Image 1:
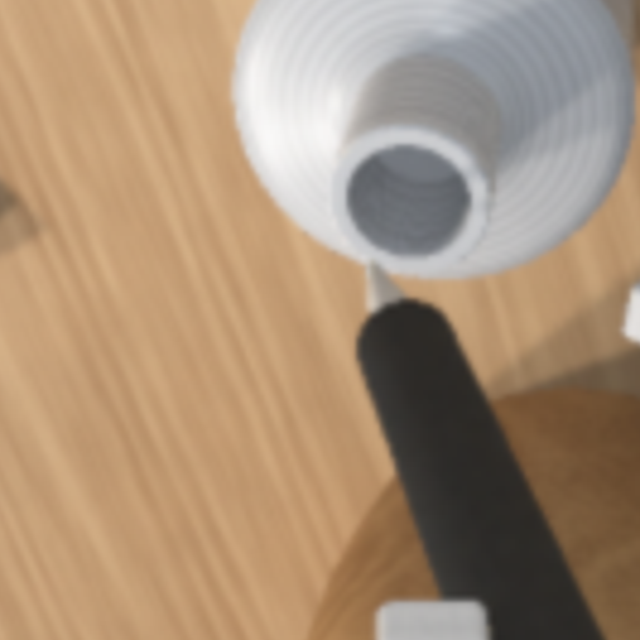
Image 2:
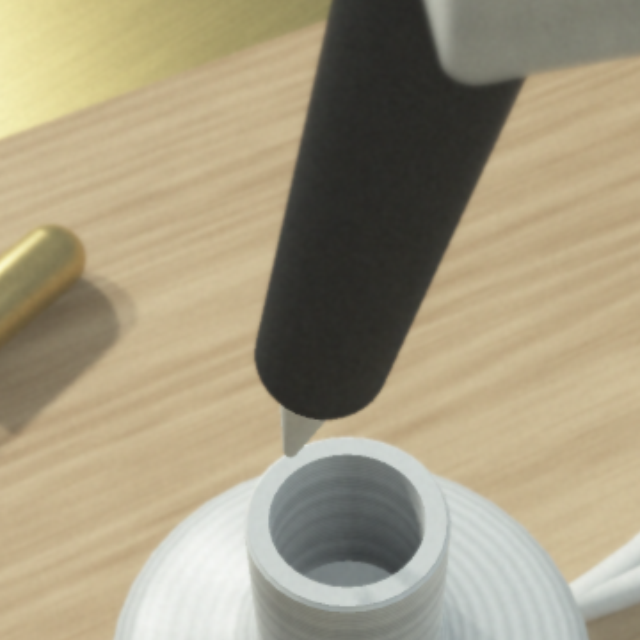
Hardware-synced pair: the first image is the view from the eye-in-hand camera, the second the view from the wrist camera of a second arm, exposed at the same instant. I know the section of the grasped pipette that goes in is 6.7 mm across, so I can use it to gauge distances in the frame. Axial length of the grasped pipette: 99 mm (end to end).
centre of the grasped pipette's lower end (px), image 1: (372, 265)
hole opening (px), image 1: (408, 201)
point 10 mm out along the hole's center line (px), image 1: (399, 244)
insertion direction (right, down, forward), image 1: [0.16, -0.34, 0.93]
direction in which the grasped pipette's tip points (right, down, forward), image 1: [-0.12, -0.23, 0.97]
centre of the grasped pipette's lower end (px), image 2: (290, 450)
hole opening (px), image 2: (346, 518)
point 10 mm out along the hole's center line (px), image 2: (346, 456)
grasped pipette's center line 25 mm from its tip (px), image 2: (330, 332)
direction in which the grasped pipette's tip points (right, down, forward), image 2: [-0.10, 0.37, 0.92]
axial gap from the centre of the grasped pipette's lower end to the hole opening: 7.3 mm
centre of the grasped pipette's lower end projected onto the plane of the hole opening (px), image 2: (293, 495)
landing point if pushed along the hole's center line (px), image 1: (379, 234)
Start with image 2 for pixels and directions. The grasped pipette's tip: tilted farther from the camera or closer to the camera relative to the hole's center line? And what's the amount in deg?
16° farther
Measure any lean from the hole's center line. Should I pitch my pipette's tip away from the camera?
No.
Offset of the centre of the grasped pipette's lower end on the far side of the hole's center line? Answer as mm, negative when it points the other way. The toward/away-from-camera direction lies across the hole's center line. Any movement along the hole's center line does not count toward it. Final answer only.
2.8
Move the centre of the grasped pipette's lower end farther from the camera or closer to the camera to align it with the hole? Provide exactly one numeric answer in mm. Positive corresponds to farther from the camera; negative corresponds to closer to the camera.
-2.8
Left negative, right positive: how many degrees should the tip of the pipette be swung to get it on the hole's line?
9°
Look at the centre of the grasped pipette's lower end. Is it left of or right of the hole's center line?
left
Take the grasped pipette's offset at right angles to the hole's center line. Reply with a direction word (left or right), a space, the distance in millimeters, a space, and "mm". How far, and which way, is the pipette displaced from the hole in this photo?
left 4.9 mm
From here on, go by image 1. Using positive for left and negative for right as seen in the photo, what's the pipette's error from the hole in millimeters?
+2.4 mm
